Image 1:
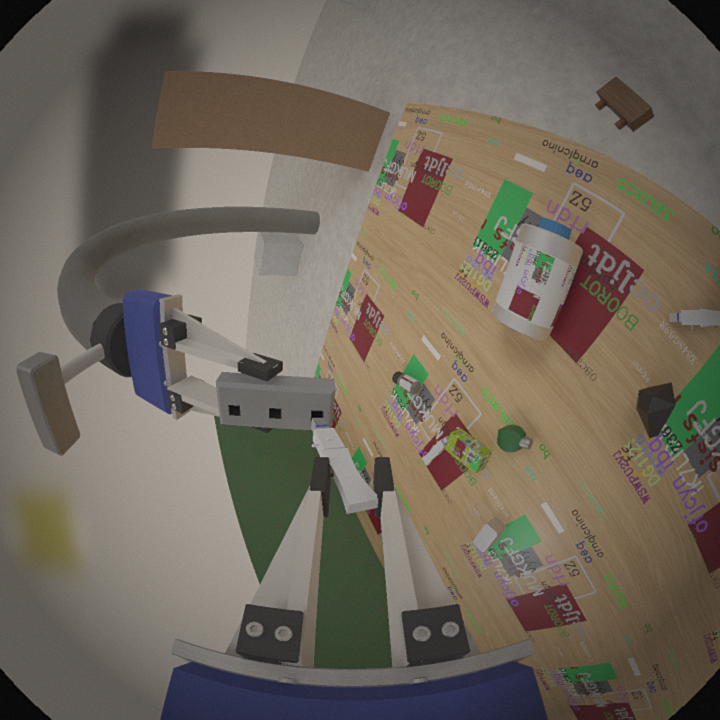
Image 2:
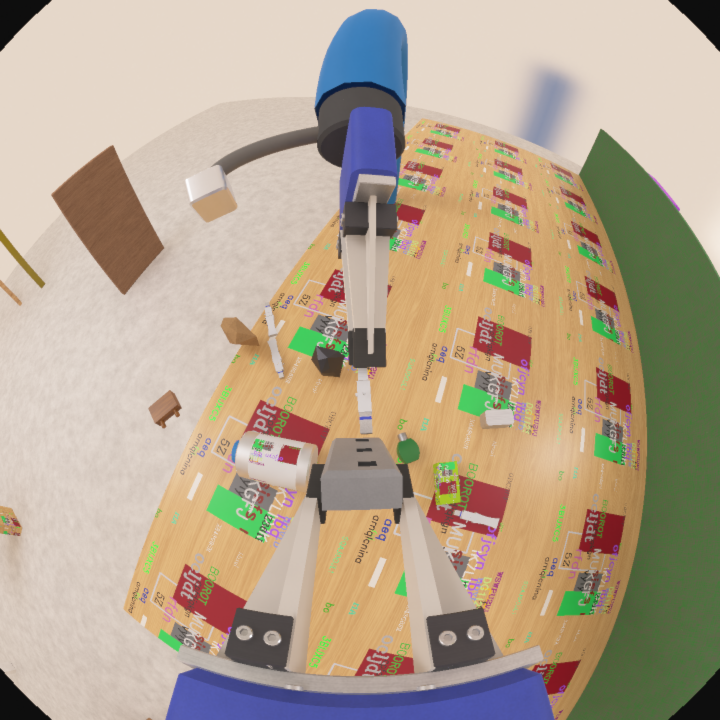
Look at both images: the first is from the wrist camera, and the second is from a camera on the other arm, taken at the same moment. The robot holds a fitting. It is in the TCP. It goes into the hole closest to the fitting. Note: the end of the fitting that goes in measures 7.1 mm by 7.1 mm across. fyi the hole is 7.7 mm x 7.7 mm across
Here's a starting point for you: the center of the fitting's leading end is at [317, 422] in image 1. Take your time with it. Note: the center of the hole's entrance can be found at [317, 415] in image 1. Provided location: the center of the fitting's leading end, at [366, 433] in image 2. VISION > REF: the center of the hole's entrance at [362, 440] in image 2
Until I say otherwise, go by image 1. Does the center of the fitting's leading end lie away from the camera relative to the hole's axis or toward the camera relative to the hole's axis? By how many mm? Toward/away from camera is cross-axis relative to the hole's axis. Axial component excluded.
away, 2.6 mm

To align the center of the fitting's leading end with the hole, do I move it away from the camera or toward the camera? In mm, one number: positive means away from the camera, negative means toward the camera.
-2.6

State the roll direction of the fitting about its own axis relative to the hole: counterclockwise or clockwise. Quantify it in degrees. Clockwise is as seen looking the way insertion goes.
clockwise, 4°

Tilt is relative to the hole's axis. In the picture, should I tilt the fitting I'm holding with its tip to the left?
No

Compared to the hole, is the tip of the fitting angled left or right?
Left.
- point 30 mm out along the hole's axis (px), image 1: [317, 446]
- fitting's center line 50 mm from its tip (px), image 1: [347, 477]
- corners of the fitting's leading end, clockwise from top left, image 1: [312, 418], [323, 417], [322, 427], [310, 427]
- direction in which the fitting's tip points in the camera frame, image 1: [-0.40, -0.35, 0.85]
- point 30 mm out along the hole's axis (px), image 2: [361, 389]
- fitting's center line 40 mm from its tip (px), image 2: [362, 368]
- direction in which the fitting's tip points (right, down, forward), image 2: [0.05, 0.94, -0.34]
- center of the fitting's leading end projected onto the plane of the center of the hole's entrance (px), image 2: [366, 439]
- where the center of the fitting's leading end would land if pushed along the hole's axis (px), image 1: [317, 419]

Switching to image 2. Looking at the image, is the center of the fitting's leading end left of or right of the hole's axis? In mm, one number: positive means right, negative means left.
2.6

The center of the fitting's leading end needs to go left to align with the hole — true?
yes

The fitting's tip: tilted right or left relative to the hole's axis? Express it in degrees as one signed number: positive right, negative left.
2

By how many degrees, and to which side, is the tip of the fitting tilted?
2° to the right
